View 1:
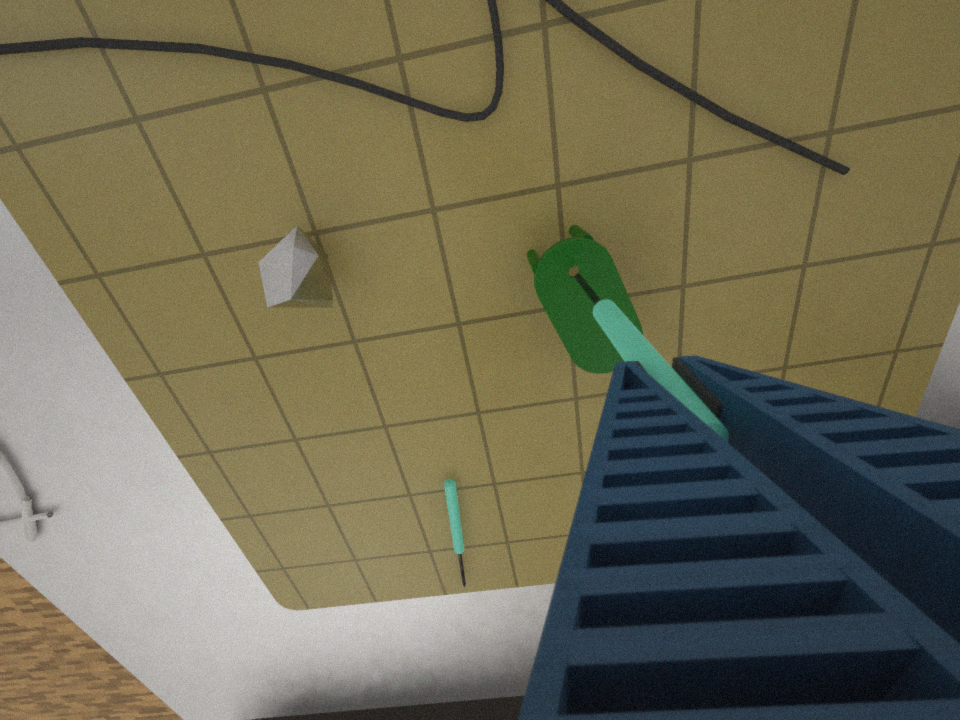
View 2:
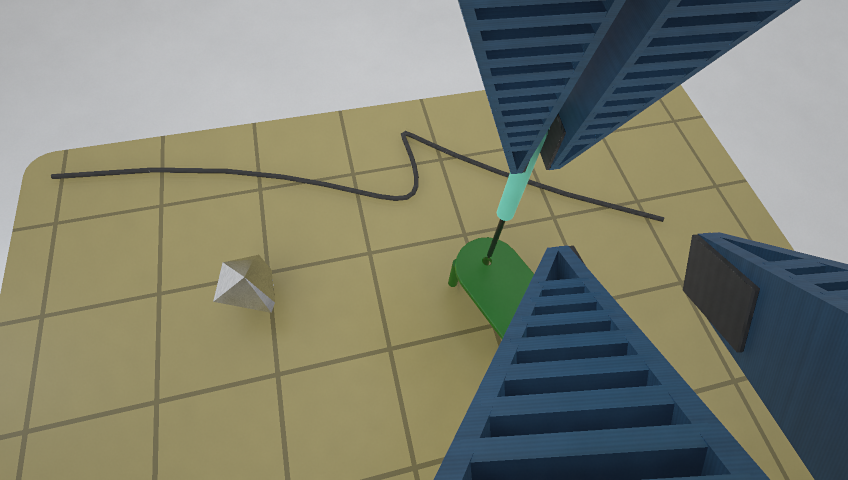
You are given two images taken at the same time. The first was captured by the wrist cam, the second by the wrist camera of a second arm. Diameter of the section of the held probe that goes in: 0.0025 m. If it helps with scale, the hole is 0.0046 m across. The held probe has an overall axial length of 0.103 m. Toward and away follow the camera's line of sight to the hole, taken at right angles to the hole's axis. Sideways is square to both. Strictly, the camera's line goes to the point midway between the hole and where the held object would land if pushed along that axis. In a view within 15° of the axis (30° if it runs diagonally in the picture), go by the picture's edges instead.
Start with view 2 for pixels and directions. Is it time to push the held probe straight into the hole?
Yes. It's lined up and straight, so guide it straight in.
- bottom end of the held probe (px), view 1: (575, 274)
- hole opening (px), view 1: (574, 272)
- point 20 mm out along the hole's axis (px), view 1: (586, 287)
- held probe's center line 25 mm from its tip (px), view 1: (591, 294)
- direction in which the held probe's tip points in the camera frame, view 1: [0.01, -0.46, 0.89]
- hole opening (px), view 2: (487, 260)
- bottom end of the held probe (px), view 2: (488, 258)
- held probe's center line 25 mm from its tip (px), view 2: (497, 232)
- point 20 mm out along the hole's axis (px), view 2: (494, 241)
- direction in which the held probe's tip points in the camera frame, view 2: [-0.05, 0.47, 0.88]
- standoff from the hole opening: 2.7 mm
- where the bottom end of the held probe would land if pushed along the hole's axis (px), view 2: (487, 260)
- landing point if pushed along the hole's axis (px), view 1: (574, 272)
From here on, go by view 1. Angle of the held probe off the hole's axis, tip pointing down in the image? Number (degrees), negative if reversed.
0.0
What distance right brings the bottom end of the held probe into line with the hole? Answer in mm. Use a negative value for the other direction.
0.0
